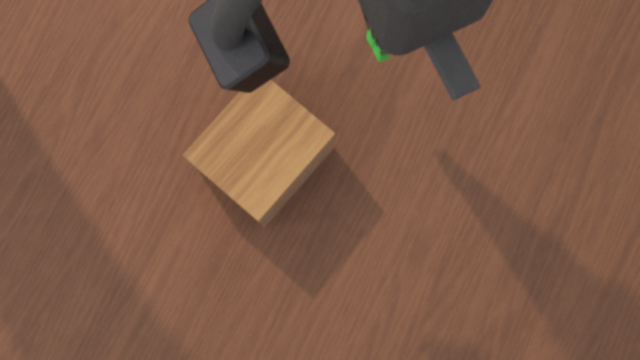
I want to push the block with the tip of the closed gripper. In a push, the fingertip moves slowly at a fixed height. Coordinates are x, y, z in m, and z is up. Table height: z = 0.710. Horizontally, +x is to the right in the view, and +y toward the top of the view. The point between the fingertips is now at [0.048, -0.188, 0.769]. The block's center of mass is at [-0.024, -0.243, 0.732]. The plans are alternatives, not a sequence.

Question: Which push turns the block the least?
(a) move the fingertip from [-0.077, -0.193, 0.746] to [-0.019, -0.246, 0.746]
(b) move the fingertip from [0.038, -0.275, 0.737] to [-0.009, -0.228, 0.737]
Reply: (a)
